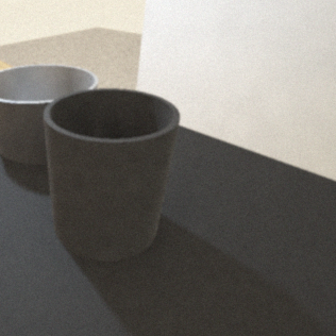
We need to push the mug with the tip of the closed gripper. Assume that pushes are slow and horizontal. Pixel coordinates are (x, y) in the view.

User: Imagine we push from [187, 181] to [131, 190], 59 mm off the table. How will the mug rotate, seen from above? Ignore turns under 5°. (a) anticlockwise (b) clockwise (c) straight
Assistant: b
